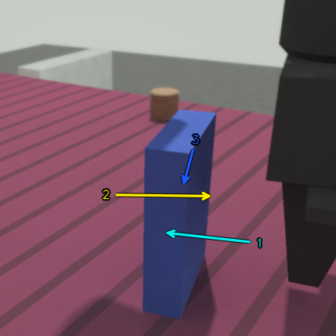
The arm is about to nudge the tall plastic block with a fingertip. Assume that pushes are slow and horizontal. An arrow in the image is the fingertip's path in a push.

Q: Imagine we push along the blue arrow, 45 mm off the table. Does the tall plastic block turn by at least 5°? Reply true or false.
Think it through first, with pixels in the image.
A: The push goes from (192, 150) to (184, 182).
In the image, it goes mostly down.
The center of mass is at (179, 211). Projected to the push's height, it's at (180, 197).
The push's line passes through the center of mass.
Pushing down, through the center of mass, slides it with almost no turn.
Answer: false
